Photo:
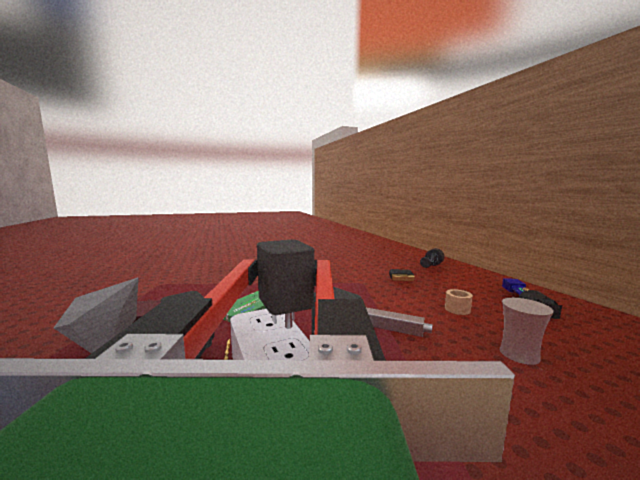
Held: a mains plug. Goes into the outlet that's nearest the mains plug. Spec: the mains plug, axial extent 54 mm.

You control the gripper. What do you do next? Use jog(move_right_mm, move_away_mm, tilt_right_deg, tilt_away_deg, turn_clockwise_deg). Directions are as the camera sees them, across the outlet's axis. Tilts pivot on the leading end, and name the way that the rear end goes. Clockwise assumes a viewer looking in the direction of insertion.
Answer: jog(-0.1, 0.0, 0, 0, 0)
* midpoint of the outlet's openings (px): [286, 351]
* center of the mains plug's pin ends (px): [285, 323]
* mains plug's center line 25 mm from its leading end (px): [285, 288]
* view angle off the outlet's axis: 58.0°
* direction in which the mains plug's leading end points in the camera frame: [-0.01, 0.98, 0.19]
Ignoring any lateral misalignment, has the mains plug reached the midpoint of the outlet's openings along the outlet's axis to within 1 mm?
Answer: no
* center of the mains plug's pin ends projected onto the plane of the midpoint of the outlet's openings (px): [286, 351]
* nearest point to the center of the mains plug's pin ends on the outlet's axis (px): [285, 323]
